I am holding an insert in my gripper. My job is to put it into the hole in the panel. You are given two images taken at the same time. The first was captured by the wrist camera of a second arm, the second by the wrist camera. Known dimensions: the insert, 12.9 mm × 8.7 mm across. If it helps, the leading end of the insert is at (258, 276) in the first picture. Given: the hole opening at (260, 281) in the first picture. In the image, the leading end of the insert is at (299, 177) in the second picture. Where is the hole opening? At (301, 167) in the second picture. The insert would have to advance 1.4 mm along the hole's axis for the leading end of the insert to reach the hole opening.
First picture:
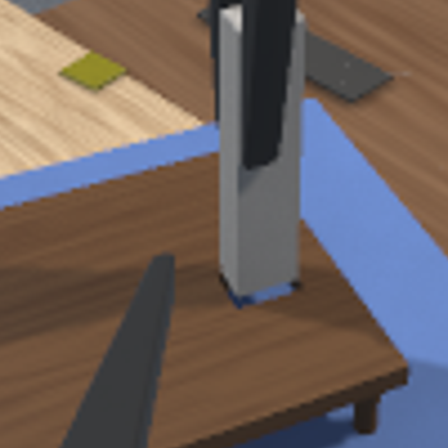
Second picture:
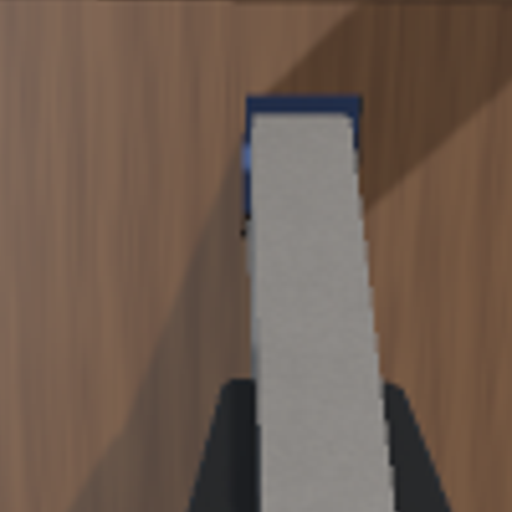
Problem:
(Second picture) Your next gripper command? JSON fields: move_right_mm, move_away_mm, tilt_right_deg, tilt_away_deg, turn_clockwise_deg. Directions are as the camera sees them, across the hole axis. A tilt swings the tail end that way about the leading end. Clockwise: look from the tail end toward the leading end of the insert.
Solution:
{"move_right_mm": 0.3, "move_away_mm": -0.2, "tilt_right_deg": 0, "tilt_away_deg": 0, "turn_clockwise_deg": 0}
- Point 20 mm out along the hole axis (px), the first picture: (261, 204)
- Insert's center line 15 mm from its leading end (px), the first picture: (259, 218)
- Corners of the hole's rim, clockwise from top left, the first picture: (216, 275), (282, 255), (304, 288), (237, 309)
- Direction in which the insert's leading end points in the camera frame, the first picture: [-0.03, 0.86, 0.51]
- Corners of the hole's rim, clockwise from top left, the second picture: (245, 93), (363, 95), (356, 240), (241, 237)
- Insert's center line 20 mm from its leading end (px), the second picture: (306, 293)
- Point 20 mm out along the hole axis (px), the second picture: (309, 281)
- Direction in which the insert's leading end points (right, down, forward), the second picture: [0.01, -0.38, 0.93]
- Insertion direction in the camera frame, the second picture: [0.01, -0.38, 0.93]
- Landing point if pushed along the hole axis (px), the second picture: (298, 170)
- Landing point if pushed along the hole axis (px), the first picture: (258, 281)
